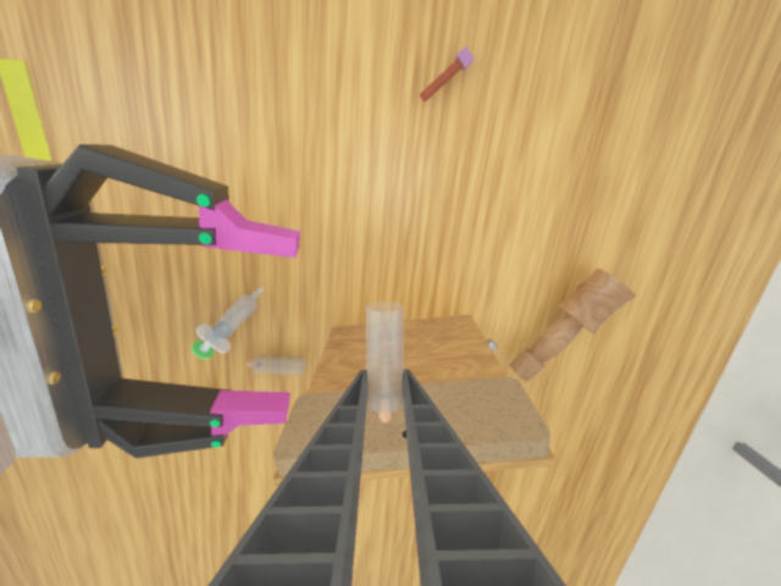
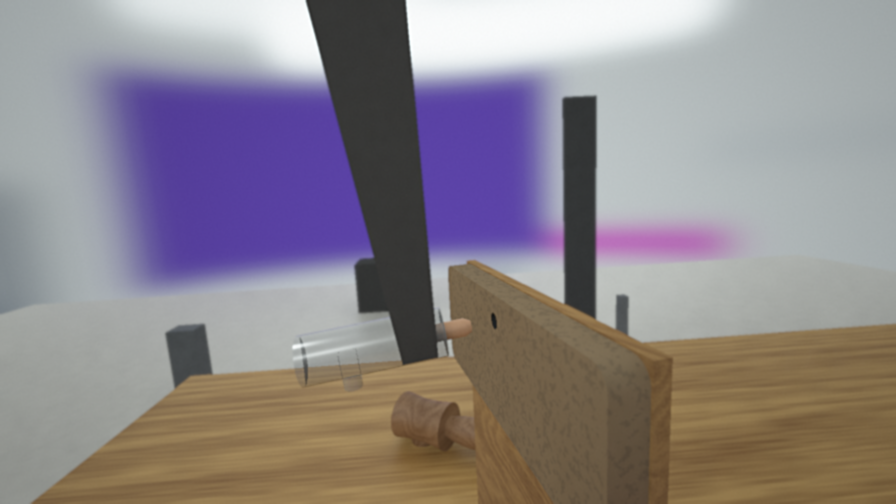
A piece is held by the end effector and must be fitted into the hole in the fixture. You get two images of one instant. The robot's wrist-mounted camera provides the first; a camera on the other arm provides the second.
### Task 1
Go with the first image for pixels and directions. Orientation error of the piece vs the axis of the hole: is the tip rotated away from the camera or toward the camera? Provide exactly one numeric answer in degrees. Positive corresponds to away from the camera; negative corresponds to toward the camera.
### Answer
-5.5

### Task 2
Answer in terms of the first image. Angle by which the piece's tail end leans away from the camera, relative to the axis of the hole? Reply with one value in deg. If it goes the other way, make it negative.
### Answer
5.5

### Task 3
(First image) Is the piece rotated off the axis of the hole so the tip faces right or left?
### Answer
left

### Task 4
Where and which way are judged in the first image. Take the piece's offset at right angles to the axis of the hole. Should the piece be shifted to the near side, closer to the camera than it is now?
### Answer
No

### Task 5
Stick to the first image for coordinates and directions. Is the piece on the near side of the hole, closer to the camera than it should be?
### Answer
Yes

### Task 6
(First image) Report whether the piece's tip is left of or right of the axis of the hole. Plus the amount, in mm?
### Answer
left, 8.7 mm

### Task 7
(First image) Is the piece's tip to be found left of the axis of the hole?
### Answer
yes

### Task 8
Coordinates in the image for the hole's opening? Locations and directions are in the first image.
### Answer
(408, 434)

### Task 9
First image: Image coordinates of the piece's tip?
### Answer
(385, 420)

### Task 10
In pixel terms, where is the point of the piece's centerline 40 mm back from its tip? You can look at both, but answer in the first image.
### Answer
(384, 325)

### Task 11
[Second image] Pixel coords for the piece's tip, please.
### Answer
(470, 325)

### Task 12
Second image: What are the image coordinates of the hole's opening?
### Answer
(494, 321)

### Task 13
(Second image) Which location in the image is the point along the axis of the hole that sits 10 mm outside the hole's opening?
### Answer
(463, 325)

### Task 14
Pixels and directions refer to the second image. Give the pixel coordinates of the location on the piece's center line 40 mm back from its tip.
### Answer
(328, 355)

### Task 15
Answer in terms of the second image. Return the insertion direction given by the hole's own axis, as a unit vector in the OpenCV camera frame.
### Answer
[0.97, -0.09, 0.24]

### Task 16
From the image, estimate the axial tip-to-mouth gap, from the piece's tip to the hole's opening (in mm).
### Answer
10.3 mm

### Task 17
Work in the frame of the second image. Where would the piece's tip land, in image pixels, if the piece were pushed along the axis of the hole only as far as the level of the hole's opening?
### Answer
(504, 321)

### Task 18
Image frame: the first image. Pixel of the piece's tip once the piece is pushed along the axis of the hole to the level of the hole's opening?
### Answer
(387, 440)
